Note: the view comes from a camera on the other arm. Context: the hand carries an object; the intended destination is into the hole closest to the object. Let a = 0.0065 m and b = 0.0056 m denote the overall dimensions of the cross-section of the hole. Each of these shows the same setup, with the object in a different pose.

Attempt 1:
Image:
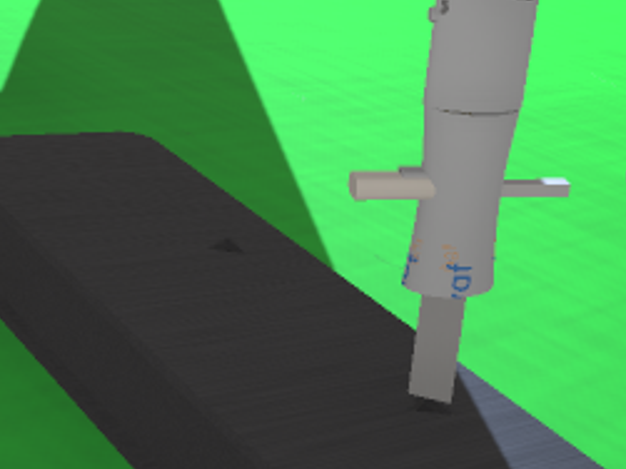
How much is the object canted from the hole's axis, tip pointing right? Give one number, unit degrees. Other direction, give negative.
4

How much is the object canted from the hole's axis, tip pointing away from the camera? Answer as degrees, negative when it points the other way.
4
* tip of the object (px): [432, 392]

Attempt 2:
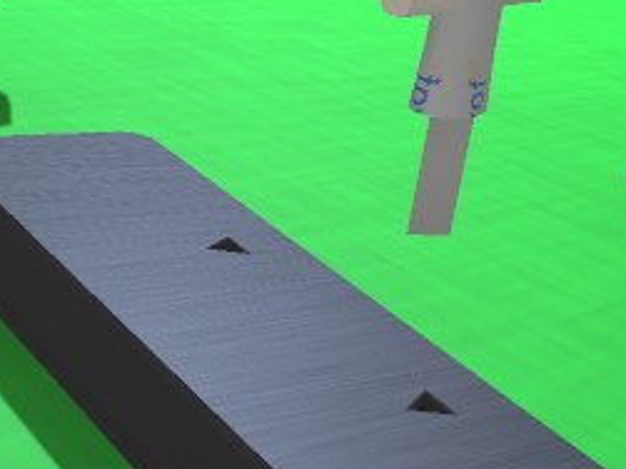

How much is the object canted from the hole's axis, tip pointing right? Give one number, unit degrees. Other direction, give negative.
1

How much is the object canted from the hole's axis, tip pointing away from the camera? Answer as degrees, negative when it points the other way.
1
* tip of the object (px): [423, 229]

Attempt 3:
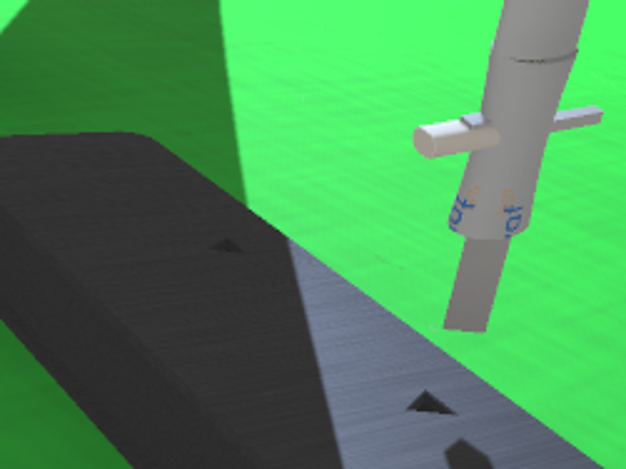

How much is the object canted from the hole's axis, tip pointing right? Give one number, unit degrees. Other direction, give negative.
-2

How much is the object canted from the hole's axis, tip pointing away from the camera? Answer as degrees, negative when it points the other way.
11
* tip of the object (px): [461, 323]

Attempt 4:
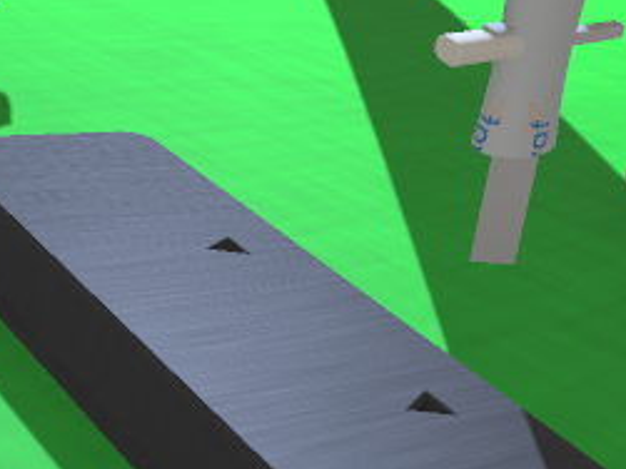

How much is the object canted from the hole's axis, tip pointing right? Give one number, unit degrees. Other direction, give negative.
1

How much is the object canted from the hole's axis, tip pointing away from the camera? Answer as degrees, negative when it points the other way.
8
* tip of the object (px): [489, 256]

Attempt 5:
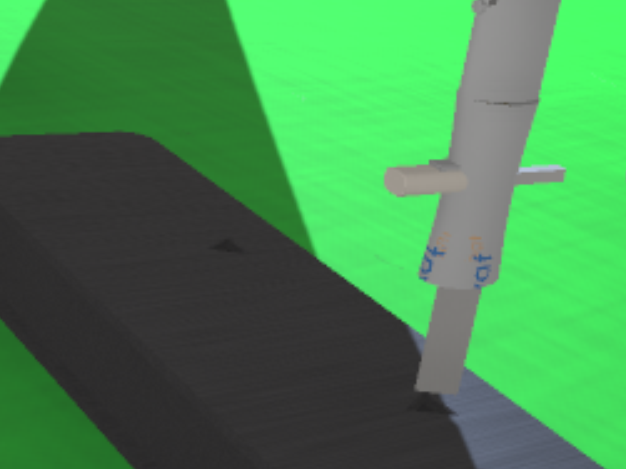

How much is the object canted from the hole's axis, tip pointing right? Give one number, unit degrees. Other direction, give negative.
0

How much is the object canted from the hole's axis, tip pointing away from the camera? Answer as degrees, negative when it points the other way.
0
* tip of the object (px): [434, 386]

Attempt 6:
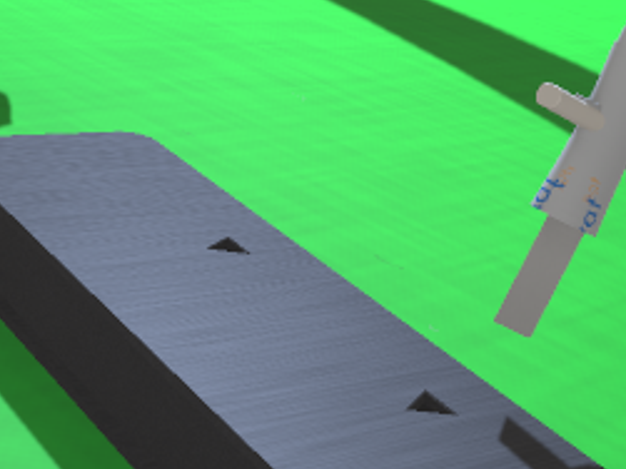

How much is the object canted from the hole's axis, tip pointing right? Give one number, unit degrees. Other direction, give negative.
-14

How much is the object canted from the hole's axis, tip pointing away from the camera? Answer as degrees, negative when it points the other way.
-16
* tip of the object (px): [508, 326]

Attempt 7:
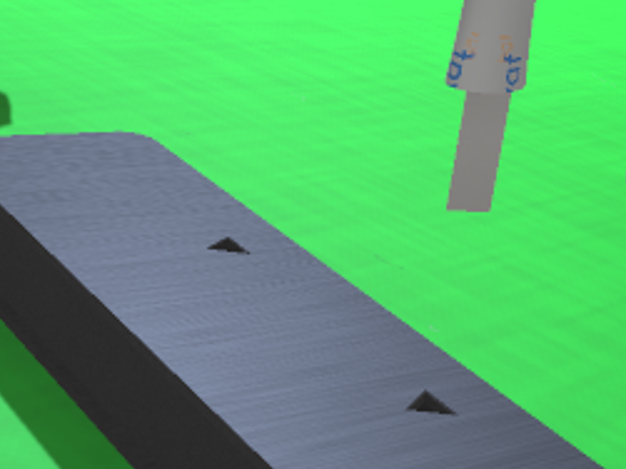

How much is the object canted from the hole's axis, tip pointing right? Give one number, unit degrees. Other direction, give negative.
2

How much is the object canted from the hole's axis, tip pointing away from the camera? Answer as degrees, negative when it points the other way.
0
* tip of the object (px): [463, 206]

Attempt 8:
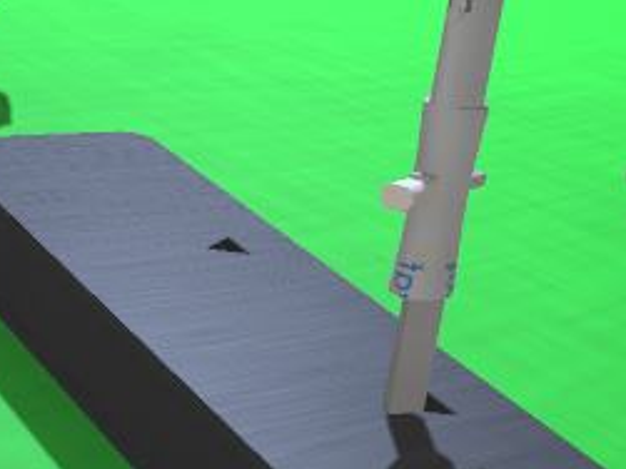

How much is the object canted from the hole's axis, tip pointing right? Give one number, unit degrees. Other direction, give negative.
1

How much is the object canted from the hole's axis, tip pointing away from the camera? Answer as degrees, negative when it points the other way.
-8
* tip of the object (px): [398, 408]
